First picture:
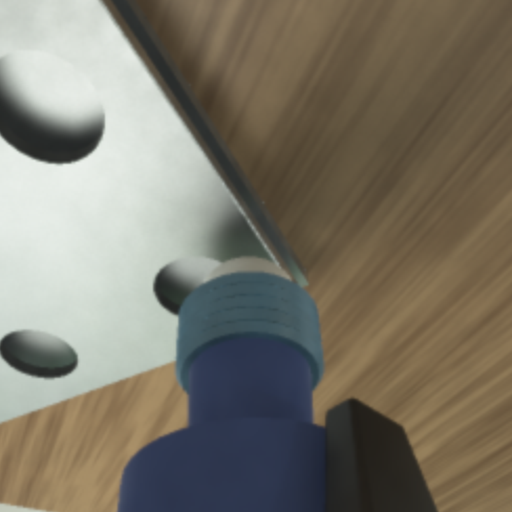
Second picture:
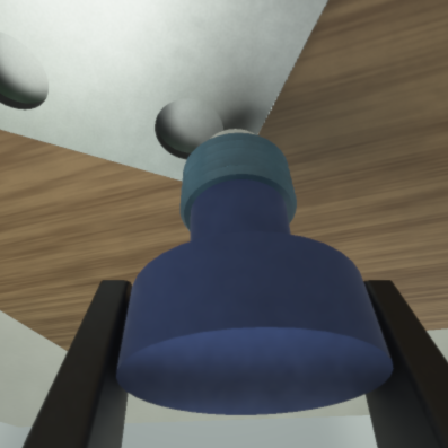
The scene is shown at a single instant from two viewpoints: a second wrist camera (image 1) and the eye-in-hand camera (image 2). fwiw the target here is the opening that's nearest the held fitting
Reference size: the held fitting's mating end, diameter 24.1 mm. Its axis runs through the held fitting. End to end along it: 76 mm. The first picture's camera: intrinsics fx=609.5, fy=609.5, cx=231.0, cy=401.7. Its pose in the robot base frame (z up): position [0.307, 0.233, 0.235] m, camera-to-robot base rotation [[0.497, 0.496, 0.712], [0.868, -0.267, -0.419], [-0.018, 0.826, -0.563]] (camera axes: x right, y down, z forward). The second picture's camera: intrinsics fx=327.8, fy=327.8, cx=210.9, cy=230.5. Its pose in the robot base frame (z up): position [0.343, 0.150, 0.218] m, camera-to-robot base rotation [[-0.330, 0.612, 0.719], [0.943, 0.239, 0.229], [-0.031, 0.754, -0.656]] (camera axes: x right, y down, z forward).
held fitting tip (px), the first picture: (247, 291)
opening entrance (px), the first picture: (197, 290)
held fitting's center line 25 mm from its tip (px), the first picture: (249, 366)
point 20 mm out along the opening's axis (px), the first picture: (194, 345)
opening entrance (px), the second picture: (189, 131)
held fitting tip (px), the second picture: (233, 157)
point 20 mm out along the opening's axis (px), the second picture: (184, 165)
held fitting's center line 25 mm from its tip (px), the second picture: (237, 207)
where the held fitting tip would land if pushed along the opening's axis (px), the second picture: (233, 142)
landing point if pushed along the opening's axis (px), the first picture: (247, 265)
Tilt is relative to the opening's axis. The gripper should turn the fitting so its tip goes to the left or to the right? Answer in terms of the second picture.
So the tip goes to the right.
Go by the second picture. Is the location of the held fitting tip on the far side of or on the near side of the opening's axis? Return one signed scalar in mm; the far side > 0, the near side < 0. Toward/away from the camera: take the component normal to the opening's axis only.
3
